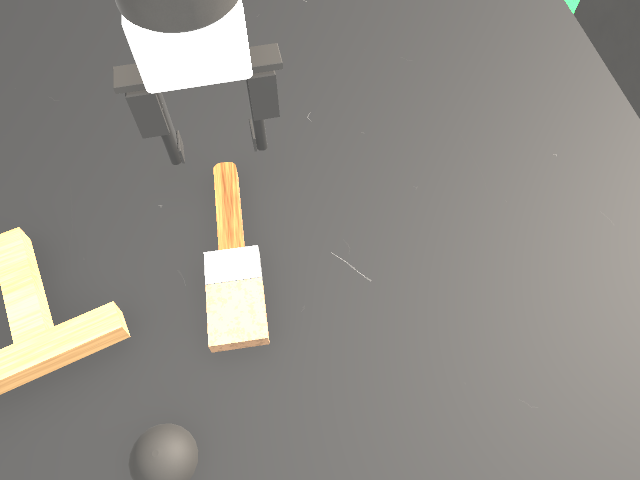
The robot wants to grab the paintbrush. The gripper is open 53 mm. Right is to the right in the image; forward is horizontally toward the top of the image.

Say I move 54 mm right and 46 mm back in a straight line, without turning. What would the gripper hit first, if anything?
Nothing
